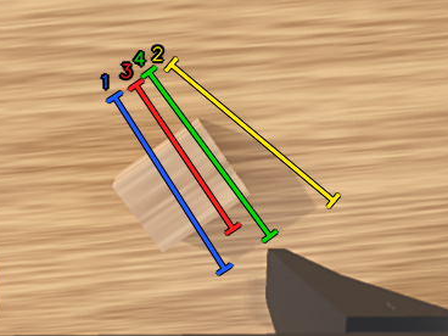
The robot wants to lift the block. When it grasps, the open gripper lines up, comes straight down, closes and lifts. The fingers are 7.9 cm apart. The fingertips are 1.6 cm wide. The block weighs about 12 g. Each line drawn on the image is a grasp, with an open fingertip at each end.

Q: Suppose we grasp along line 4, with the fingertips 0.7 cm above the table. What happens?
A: It's held firmly, and lifts cleanly.
